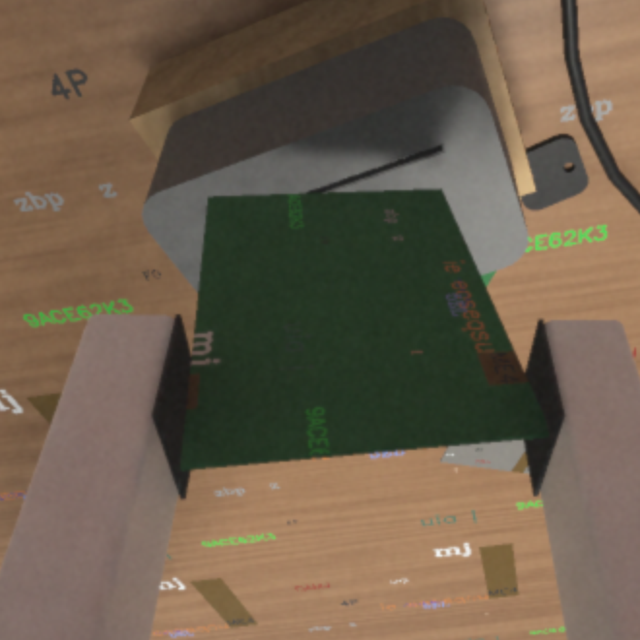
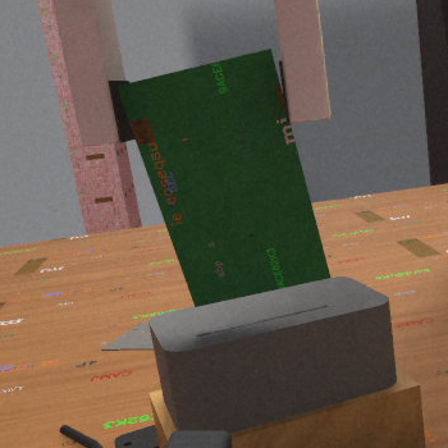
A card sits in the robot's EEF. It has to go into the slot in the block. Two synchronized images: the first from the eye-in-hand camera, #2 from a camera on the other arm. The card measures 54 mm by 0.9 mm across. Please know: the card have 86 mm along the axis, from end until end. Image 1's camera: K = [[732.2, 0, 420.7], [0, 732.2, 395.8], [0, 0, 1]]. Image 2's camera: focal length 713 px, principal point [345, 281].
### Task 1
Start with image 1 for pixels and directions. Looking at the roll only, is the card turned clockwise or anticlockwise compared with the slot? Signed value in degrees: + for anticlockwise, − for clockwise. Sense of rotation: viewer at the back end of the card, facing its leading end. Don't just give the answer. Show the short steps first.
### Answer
Across its leading end, its midline runs from [214, 197] to [435, 190]
Matched to the slot, that would run from [229, 237] to [429, 148]
So it's rolled about 23° clockwise
Final answer: -23

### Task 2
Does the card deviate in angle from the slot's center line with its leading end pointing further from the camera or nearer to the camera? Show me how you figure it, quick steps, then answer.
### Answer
If it were straight, the card would be seen about 34° from end-on
It's seen about 25° from end-on
Its back end leans 34 - 25 = 9° nearer to the camera, so its leading end points further from the camera
Final answer: Further

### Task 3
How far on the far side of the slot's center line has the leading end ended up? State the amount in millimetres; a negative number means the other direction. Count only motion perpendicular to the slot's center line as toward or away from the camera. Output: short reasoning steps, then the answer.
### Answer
Image 1: leading end at [327, 193], slot at [339, 184]
Image 2: leading end at [262, 292], slot at [263, 320]
Let g be the gap along the axis, d the offset away from image 1's camera, and s the offset to the right in image 1
s ≈ -2.8 mm
In image 1 it looks 2.3 mm out along the axis: 0.55 g + 0.83 d + 0.01 s = 2.3
In image 2 it looks 10.8 mm out along the axis: 0.95 g + 0.29 d + 0.07 s = 10.8
Solving: g = 13.4 mm, d = -6.1 mm
Final answer: -6.1

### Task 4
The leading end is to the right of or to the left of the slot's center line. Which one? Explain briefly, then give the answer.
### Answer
Leading end at [327, 193], slot at [339, 184]
Gap along the axis ≈ 13.4 mm
Pushed straight in, it lands at [329, 161]
Its miss has a component of 11.4 px to the left
Scale that way ≈ 4.07 px/mm
Offset = 11.4 / 4.07 = 2.8 mm
Final answer: Left

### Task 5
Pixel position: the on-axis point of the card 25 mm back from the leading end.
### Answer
[337, 246]

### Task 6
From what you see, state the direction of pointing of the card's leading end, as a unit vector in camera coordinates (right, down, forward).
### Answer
[-0.17, -0.64, 0.75]

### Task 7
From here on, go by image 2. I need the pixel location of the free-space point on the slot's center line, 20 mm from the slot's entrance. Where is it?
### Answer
[256, 272]

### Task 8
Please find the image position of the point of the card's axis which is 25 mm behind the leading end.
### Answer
[244, 233]

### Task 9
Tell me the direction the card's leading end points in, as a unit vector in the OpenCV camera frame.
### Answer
[0.22, 0.88, 0.41]

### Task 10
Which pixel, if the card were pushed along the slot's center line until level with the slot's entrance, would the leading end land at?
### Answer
[267, 325]

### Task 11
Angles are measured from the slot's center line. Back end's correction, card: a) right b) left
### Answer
a

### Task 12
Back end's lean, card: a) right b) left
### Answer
b

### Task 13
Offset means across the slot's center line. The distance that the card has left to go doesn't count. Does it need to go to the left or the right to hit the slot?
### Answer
left
